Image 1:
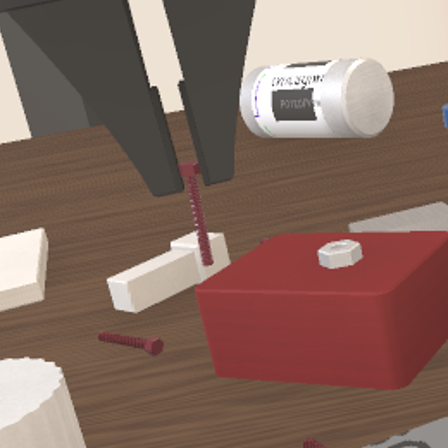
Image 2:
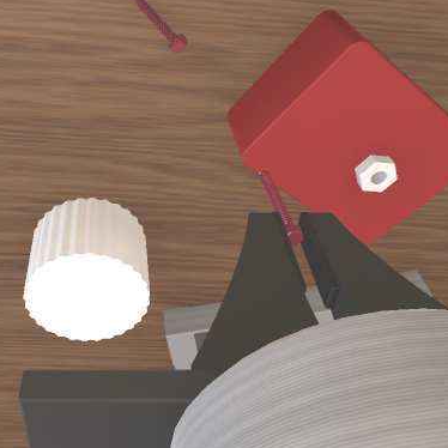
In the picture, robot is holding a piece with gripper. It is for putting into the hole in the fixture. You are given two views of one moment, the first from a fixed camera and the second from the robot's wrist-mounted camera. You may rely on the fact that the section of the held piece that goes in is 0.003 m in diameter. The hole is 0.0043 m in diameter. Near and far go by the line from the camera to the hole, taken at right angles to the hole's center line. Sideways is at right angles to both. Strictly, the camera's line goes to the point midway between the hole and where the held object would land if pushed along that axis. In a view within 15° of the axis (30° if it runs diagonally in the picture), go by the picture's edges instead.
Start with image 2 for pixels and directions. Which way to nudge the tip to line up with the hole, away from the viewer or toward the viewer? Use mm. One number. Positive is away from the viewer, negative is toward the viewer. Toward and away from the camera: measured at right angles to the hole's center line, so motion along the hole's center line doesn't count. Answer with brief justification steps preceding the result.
Image 2: tip at [263, 174], hole at [379, 178]
Image 1: tip at [208, 264], hole at [338, 246]
Let g be the gap along the axis, d the offset away from image 2's camera, and s the offset to the right in image 2
s ≈ -25.8 mm
In image 2 it looks -16.4 mm out along the axis: 0.67 g + 0.74 d + 0.08 s = -16.4
In image 1 it looks 1.7 mm out along the axis: 0.96 g - 0.23 d + 0.18 s = 1.7
Solving: g = 1.6 mm, d = -20.8 mm
Answer: 20.8

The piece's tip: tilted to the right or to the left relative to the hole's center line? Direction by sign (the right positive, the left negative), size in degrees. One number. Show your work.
Tip at [263, 174]
20 mm back along its center line: [285, 222]
If it were straight, that would be at [282, 220]
The difference has a component of 2.0 px to the right
At about 4.23 px/mm, that's 2.0 / 4.23 = 0.5 mm
Its rear end leans asin(0.5 / 20) = 1° that way, so its tip points to the left
Answer: -1
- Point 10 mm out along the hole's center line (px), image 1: [331, 208]
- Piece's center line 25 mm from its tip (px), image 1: [189, 168]
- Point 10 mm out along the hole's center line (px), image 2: [394, 199]
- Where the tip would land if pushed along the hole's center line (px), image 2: [262, 170]
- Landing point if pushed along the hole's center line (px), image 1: [209, 270]
